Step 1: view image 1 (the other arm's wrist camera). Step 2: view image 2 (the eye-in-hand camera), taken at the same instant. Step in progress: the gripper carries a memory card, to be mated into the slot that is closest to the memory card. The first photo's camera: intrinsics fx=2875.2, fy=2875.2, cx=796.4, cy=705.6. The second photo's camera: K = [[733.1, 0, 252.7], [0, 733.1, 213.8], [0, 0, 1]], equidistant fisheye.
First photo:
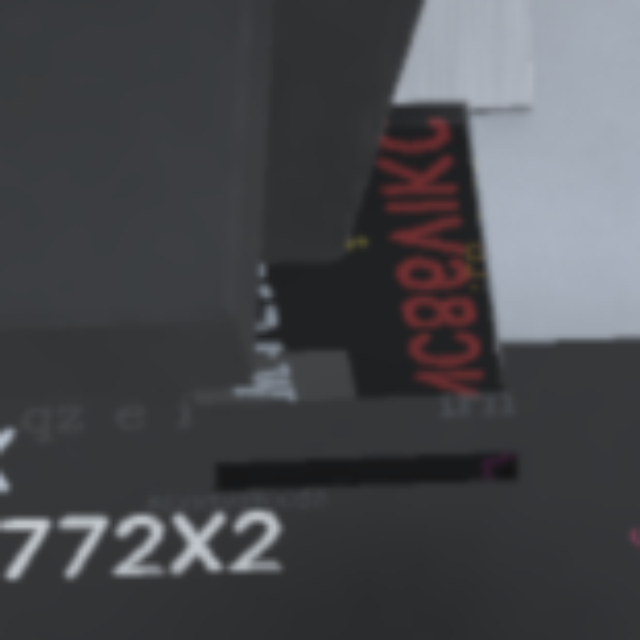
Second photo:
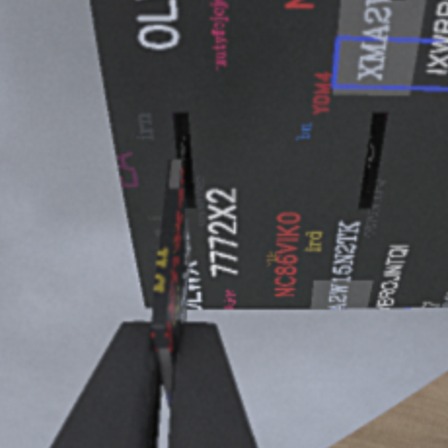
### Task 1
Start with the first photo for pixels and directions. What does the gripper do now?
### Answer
It's lined up and straight, so push it straight in.
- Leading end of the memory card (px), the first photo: (350, 389)
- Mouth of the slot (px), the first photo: (366, 471)
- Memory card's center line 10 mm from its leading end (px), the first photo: (334, 311)
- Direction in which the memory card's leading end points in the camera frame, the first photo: [-0.01, 0.49, 0.87]
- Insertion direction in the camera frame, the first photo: [-0.01, 0.49, 0.87]
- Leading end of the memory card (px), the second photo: (180, 209)
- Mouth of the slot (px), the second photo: (184, 163)
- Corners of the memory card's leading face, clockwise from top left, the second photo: (168, 158), (181, 158), (191, 252), (179, 252)
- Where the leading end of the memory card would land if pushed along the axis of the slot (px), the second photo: (184, 162)
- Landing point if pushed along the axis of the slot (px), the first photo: (368, 471)
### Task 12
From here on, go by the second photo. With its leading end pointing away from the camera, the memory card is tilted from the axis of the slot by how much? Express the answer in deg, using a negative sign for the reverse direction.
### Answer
0
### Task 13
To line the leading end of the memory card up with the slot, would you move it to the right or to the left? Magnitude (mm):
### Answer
0 mm
